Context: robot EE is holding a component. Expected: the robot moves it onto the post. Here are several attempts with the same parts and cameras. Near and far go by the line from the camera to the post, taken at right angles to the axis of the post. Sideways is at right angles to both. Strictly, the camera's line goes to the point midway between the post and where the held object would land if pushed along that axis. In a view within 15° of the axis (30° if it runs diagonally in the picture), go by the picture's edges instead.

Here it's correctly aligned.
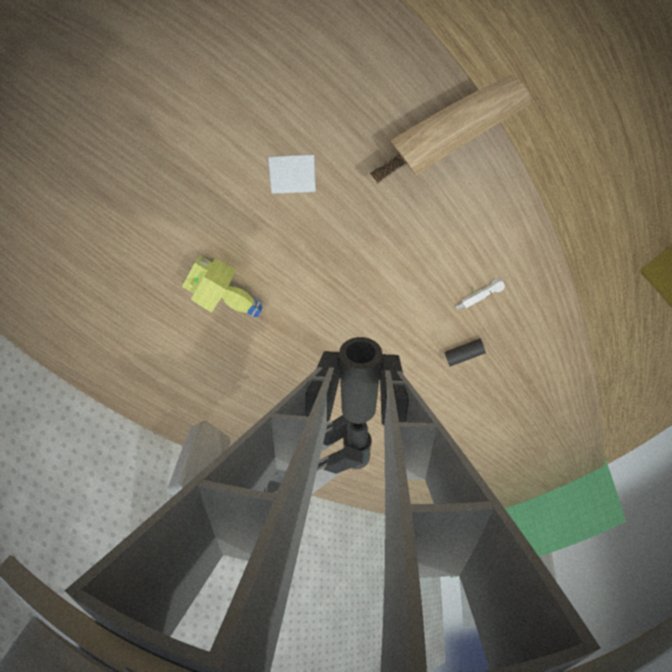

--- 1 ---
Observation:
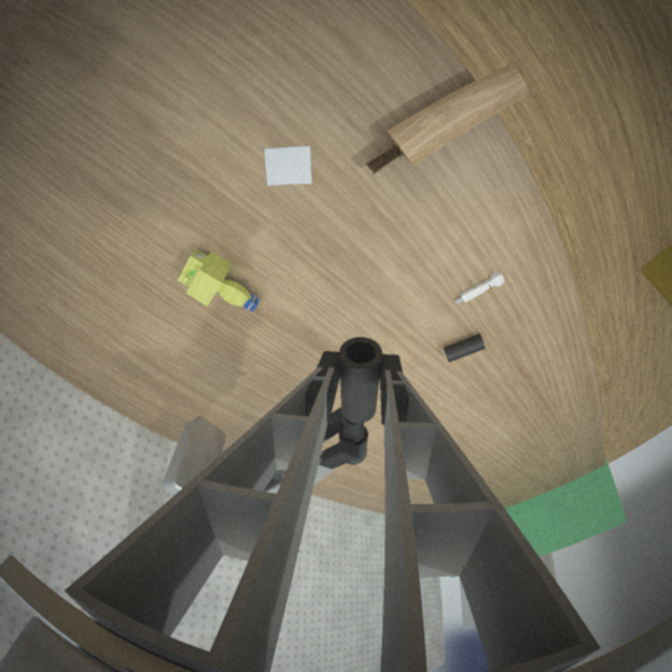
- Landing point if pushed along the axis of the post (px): (358,418)
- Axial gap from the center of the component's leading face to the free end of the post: 9.3 mm

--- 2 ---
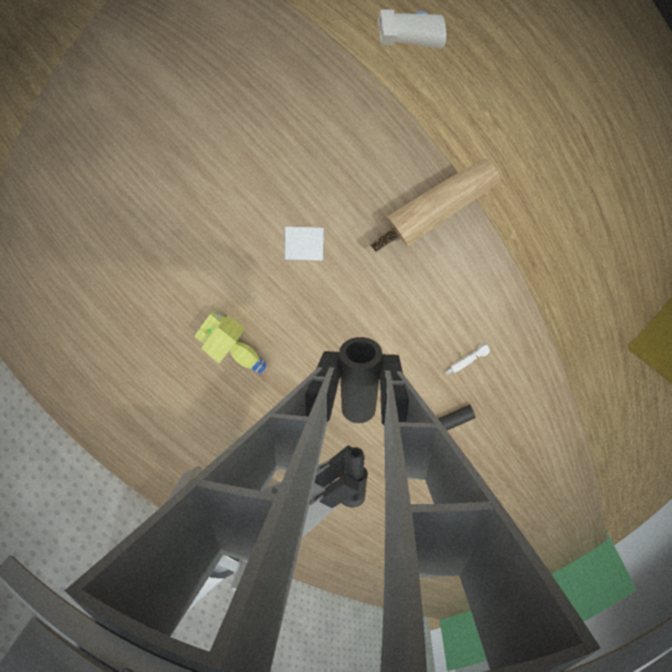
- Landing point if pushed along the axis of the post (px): (355,454)
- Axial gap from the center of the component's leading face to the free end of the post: 32.2 mm

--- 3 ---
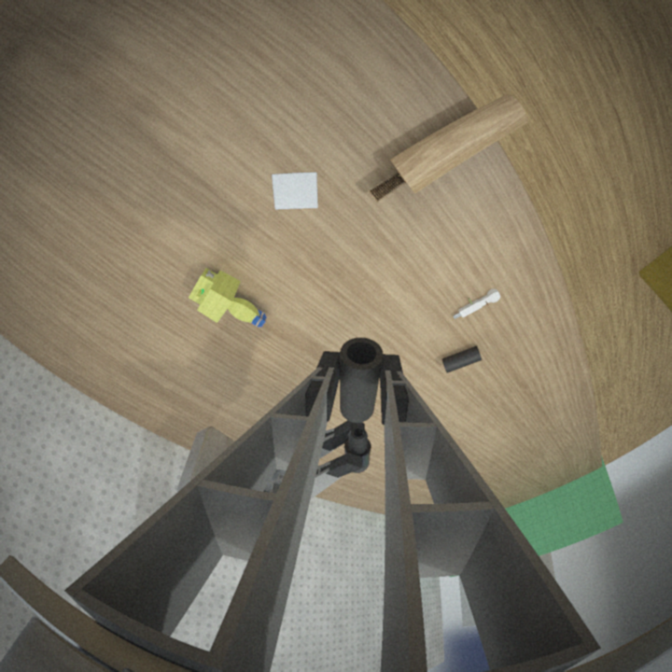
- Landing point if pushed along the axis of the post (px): (356,435)
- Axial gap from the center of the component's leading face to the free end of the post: 28.6 mm

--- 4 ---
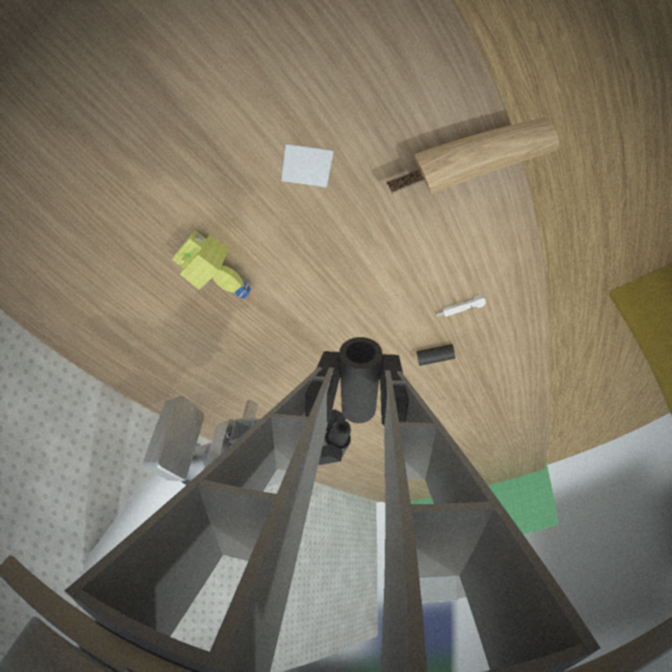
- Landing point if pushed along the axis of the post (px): (347,431)
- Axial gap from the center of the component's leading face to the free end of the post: 29.9 mm

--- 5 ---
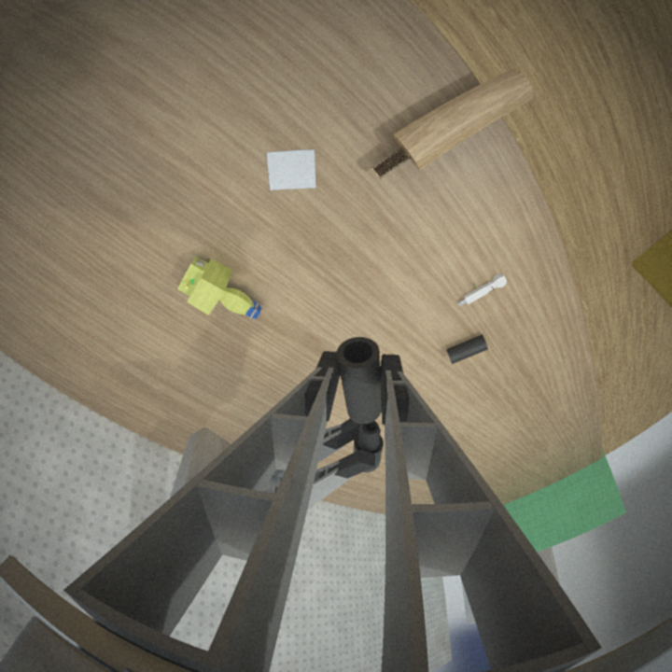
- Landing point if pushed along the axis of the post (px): (363,420)
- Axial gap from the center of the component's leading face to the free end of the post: 10.8 mm
